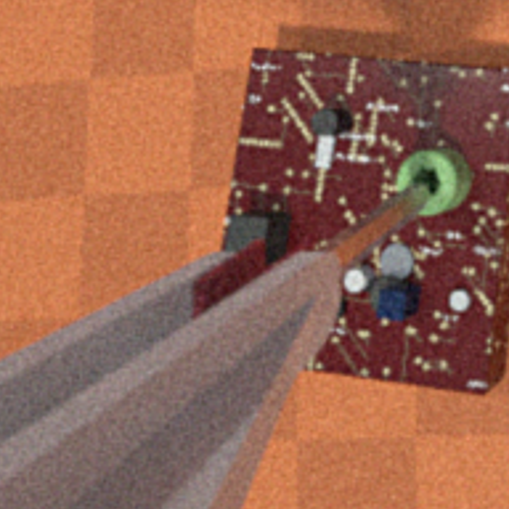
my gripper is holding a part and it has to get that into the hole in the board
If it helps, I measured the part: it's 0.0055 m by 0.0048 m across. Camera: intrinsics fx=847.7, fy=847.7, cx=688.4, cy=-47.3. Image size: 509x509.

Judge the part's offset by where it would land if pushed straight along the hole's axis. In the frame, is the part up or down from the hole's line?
It's down from the line in the frame.
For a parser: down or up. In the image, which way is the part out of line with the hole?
down
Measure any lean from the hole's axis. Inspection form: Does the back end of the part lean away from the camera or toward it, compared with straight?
The back end leans 4° toward the camera.
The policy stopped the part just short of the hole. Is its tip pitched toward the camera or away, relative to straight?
Its tip is pitched away from the camera.
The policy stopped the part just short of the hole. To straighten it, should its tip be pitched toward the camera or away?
Its tip should be pitched toward the camera.
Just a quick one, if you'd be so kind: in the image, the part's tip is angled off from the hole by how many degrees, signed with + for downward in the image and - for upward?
-9°
